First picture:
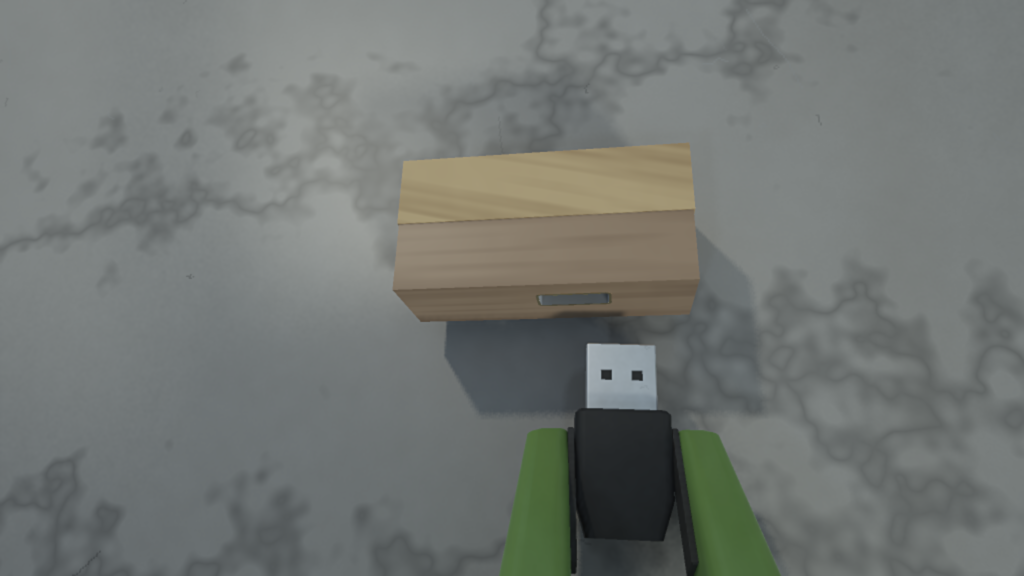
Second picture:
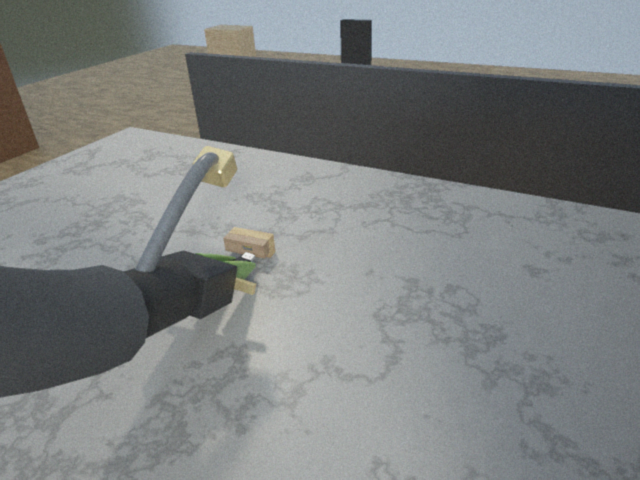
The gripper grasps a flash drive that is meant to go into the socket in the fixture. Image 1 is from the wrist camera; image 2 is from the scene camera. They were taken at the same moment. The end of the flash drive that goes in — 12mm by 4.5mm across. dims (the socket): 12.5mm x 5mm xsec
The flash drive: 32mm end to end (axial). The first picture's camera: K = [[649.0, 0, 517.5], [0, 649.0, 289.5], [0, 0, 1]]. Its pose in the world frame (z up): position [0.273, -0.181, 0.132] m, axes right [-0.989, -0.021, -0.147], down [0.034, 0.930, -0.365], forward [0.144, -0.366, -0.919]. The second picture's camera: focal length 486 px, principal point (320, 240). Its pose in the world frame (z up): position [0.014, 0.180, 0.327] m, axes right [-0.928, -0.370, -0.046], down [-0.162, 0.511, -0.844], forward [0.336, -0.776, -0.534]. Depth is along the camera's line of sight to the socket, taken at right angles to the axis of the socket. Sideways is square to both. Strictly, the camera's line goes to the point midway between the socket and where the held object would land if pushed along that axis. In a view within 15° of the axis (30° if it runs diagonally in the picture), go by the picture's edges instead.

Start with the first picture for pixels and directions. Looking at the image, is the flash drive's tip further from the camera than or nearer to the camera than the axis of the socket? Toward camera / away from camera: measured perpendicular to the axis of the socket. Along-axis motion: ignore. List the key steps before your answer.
The first picture: tip at (619, 347), socket at (574, 299)
The second picture: tip at (250, 255), socket at (247, 248)
Let g be the gap along the axis, d the offset away from the first picture's camera, and s the offset to the right in the first picture
s ≈ 8.0 mm
In the first picture it looks 8.6 mm out along the axis: 0.94 g + 0.35 d - 0.01 s = 8.6
In the second picture it looks 8.1 mm across the axis (right is positive): 0.64 d + 0.77 s = 8.1
Solving: g = 8.1 mm, d = 3.0 mm
Answer: further

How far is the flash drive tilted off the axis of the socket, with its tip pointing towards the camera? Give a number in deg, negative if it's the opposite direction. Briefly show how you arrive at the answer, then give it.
If it were straight, the flash drive would be seen about 74° from end-on
It's seen about 74° from end-on
Its tail end leans 74 - 74 = 0°
Answer: 0

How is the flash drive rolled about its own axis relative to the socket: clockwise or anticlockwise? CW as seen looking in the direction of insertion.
clockwise

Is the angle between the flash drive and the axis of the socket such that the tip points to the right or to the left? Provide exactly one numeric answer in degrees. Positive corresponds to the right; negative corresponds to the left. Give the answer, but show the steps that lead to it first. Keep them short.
Tip at (619, 347)
30 mm back along its center line: (622, 524)
If it were straight, that would be at (626, 525)
The difference has a component of 3.9 px to the left
At about 6.24 px/mm, that's 3.9 / 6.24 = 0.6 mm
Its tail end leans asin(0.6 / 30) = 1° that way, so its tip points to the right
Answer: 1
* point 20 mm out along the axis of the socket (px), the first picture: (575, 409)
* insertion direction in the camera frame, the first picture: [0.02, -0.93, 0.37]
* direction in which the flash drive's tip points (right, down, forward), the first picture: [0.04, -0.93, 0.36]
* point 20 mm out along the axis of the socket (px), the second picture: (238, 257)
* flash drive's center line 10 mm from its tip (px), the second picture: (246, 260)
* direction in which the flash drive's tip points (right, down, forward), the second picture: [0.39, -0.51, 0.77]
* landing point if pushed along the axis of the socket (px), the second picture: (253, 251)
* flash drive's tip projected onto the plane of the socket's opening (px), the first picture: (618, 304)
